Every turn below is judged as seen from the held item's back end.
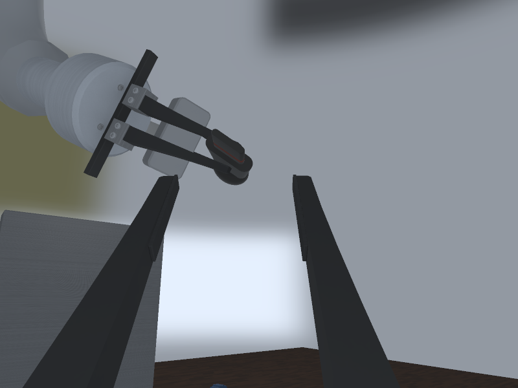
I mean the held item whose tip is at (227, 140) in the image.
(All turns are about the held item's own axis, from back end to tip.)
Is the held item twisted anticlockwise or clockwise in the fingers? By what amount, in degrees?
10° anticlockwise
